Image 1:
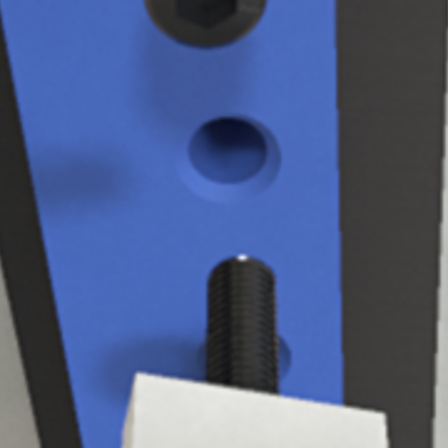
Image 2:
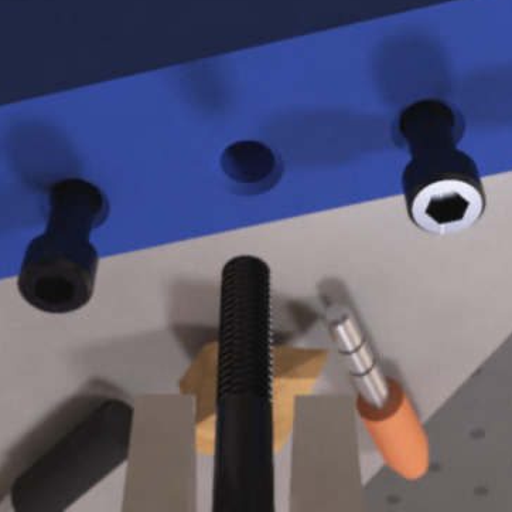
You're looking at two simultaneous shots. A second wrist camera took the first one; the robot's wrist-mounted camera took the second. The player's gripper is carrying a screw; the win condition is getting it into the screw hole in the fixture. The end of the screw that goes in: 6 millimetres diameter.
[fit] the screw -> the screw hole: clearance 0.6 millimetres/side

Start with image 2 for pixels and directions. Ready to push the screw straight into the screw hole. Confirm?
Not yet. Shift the screw 1 mm toward the camera. Then guide it straight in.
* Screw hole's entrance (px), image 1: (227, 159)
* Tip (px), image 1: (241, 282)
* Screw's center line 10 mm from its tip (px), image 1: (242, 361)
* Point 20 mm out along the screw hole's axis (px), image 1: (227, 299)
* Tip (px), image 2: (246, 272)
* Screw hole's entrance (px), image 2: (247, 167)
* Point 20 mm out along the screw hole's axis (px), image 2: (245, 281)
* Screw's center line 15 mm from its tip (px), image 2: (244, 379)
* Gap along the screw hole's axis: 17 mm
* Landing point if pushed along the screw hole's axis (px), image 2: (247, 174)
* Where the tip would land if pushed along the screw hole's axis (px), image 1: (240, 161)
